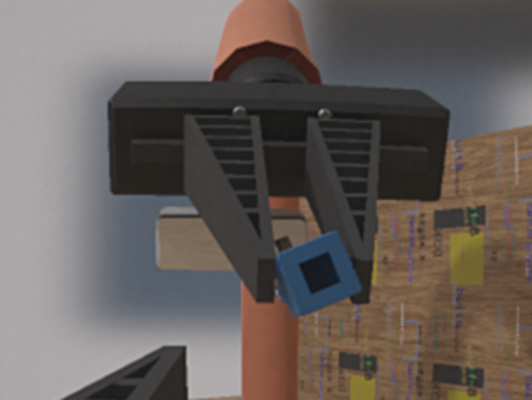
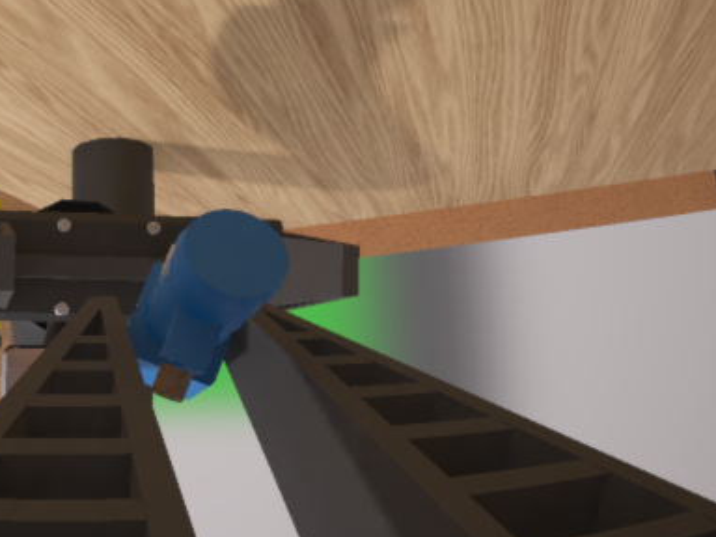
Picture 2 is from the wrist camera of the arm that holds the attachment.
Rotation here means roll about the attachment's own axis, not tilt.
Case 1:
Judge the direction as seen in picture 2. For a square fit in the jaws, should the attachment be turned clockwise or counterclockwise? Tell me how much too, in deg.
23° counterclockwise
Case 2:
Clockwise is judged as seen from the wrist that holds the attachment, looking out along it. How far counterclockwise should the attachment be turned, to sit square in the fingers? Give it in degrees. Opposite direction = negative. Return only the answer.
23
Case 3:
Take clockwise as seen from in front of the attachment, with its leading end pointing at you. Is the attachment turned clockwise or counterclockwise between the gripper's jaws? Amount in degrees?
23° counterclockwise
